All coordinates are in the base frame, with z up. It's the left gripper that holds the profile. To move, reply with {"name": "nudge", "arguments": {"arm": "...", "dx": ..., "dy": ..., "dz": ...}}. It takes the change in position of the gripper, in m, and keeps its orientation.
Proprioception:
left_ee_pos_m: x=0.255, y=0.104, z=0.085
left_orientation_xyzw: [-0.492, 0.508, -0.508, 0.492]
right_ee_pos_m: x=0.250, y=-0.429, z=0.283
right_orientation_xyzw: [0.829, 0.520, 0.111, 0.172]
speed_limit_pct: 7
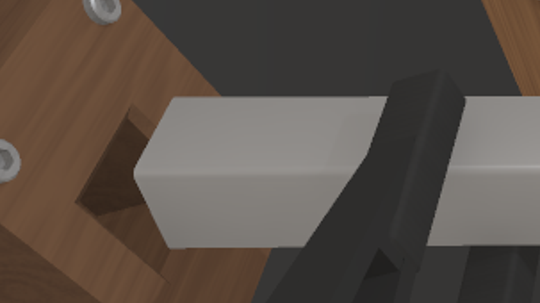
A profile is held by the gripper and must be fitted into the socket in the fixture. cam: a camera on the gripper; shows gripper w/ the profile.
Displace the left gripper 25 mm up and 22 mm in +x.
{"name": "nudge", "arguments": {"arm": "left", "dx": 0.022, "dy": 0.000, "dz": 0.025}}

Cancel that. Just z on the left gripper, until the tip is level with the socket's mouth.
{"name": "nudge", "arguments": {"arm": "left", "dx": 0.000, "dy": 0.000, "dz": -0.005}}
